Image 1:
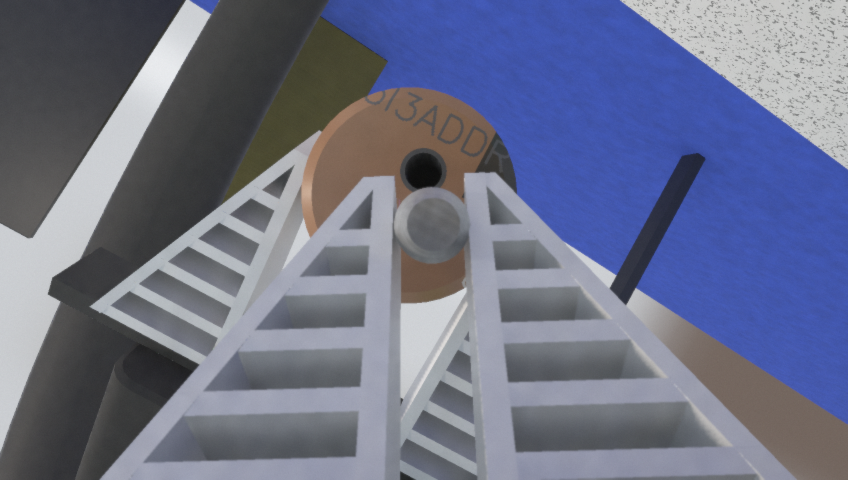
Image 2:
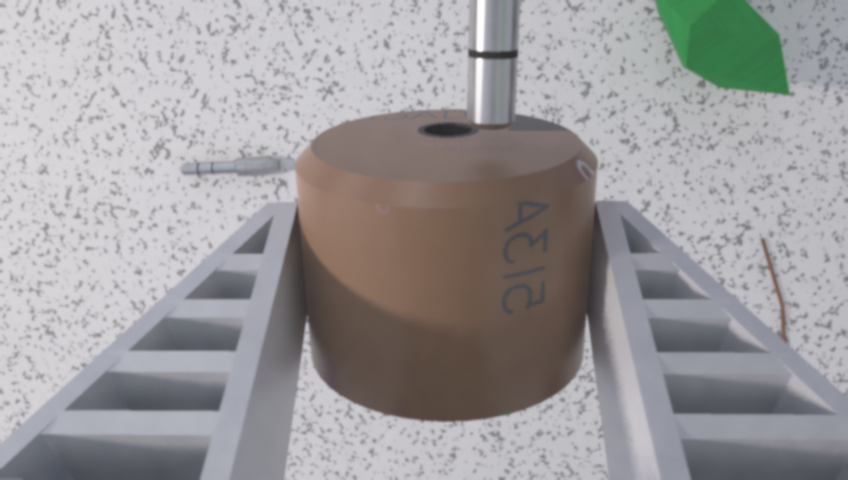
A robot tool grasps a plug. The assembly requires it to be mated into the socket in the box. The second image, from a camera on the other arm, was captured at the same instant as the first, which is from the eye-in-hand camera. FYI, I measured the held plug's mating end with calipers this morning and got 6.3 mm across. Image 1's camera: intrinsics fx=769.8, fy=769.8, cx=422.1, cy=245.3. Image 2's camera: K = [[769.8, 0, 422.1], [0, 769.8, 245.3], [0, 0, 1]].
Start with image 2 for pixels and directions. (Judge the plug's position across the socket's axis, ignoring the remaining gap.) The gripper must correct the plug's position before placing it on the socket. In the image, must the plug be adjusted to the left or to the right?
To the left
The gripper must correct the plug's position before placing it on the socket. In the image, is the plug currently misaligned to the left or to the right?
To the right
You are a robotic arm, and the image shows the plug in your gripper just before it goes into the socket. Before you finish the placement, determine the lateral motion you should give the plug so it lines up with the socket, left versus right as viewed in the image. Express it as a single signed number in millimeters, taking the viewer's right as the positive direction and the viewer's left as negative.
-5.8 mm
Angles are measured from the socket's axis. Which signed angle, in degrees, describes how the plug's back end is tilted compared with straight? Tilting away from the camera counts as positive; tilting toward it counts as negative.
+2°
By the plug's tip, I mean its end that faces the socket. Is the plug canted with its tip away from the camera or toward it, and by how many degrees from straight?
Tip toward the camera, 2°
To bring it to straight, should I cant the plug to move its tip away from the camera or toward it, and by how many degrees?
Tip away from the camera, 2°
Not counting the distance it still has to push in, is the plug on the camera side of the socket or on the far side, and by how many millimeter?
On the camera side, 9.1 mm.
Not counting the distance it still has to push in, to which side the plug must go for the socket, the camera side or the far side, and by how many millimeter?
To the far side, 9.1 mm.
